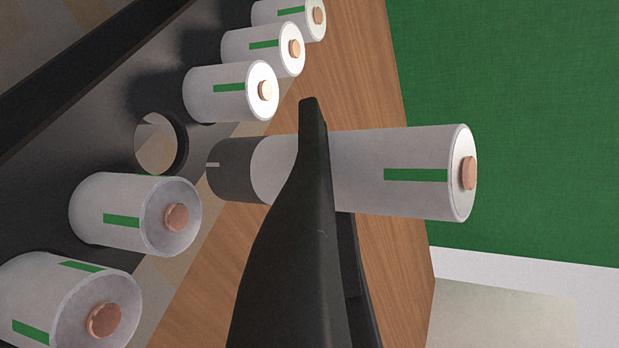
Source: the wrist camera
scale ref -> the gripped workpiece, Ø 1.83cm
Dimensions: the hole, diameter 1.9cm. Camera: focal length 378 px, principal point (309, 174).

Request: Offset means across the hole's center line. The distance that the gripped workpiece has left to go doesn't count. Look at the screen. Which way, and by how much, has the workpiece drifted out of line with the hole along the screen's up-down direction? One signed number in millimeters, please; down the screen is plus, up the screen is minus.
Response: +6.9 mm

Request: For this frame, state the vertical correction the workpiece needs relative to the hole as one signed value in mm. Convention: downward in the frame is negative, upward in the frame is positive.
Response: +6.9 mm

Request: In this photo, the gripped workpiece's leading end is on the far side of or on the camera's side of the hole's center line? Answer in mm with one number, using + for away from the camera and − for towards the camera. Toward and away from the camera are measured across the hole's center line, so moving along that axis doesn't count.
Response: 7.6

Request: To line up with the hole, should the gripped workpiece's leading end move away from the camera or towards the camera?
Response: Towards

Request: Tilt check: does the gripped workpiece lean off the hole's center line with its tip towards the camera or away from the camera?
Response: Away

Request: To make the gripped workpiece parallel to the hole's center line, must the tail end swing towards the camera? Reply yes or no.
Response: No

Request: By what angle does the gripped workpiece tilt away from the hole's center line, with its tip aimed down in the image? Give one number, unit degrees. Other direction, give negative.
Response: 1

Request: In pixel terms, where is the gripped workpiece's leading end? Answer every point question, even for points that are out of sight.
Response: (230, 169)

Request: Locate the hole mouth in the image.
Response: (163, 144)

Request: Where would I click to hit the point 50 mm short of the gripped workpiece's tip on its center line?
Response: (390, 172)

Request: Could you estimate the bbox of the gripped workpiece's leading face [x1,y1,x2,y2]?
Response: [205, 138, 253, 201]

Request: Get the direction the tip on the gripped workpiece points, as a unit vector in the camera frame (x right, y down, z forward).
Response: [-0.79, -0.02, 0.61]

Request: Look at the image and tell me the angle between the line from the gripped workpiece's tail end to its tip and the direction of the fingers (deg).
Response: 61°

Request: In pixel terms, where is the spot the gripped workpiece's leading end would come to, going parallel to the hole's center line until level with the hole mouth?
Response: (182, 167)
